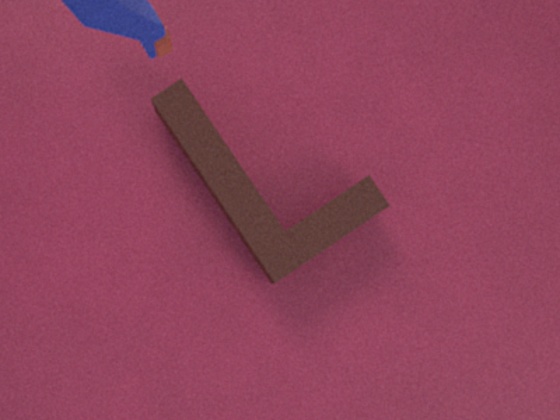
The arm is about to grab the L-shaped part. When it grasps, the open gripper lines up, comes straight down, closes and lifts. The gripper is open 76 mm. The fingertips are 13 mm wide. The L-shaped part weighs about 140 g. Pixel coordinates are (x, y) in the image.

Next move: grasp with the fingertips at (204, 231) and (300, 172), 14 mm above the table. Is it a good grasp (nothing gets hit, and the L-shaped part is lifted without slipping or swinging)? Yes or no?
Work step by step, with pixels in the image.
Way in: clear.
The fingers overlap it by 17 mm from their tips.
Width at the pads: 24 mm
Once gripped, the pads press on it head-on.
Weight: about 140 g
Center of mass: (260, 195), 14 mm horizontally from the middle of where it's gripped
The pads can hold that.
Answer: Yes
